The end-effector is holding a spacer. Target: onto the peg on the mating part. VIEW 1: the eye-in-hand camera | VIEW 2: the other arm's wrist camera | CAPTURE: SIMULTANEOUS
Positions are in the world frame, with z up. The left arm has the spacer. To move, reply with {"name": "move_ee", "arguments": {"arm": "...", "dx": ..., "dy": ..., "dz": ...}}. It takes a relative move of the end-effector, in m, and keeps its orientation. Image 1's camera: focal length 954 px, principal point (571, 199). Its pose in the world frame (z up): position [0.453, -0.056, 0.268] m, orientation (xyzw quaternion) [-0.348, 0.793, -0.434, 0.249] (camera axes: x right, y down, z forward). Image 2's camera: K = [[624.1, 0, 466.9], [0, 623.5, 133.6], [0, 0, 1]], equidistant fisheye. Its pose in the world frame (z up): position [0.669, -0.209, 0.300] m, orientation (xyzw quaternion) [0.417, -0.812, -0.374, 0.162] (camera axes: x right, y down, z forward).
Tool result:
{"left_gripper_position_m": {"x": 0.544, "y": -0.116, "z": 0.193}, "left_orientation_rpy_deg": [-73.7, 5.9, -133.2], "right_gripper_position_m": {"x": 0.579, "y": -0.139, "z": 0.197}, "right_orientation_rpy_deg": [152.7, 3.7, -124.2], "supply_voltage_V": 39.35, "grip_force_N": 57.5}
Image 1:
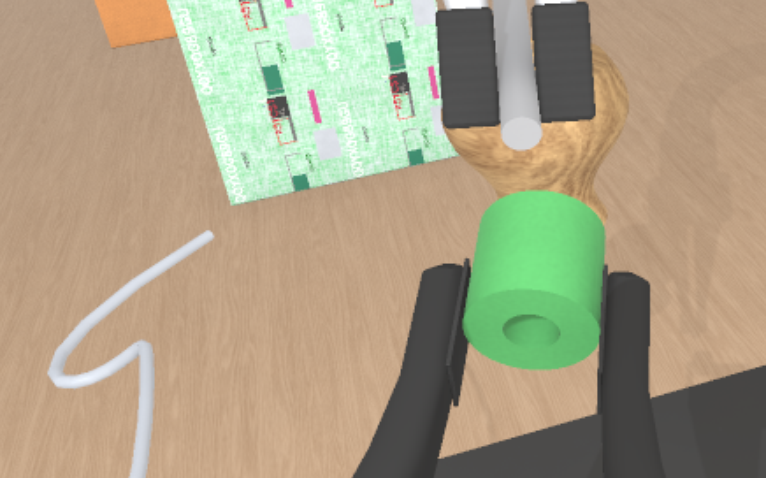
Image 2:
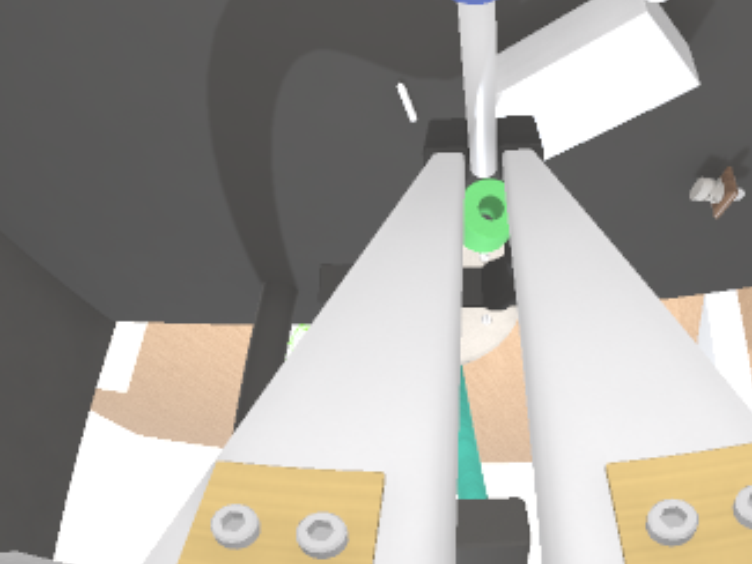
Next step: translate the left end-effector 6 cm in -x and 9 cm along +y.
{"name": "move_ee", "arguments": {"arm": "left", "dx": -0.060, "dy": 0.090, "dz": 0.000}}

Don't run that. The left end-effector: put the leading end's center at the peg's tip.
{"name": "move_ee", "arguments": {"arm": "left", "dx": 0.021, "dy": -0.012, "dz": 0.004}}
